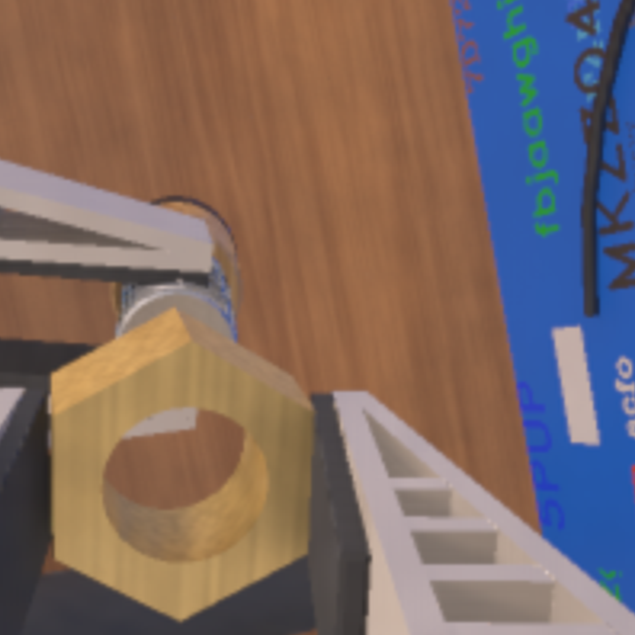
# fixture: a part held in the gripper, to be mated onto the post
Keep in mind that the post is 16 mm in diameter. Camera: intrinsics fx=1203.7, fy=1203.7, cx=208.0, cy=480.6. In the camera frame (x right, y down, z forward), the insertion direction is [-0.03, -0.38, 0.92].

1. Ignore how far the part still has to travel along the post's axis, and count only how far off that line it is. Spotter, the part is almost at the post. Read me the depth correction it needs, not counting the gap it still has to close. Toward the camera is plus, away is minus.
+3 mm
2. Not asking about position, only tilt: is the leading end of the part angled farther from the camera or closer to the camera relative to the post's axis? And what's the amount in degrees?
farther, 0.6°
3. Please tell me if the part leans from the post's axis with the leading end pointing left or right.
left
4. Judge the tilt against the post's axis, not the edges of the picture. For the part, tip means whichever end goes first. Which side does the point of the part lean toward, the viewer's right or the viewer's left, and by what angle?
The viewer's left, 6.6°
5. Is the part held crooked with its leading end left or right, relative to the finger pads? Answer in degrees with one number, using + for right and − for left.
-9.2
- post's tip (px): (177, 350)
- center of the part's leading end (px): (170, 440)
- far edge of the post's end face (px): (177, 405)
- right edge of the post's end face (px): (234, 350)
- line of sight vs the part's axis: 21.0°
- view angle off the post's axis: 16.4°
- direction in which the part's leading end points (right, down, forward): [-0.14, -0.37, 0.92]
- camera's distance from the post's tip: 15.2 cm
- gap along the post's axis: 24 mm
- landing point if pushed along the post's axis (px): (170, 373)
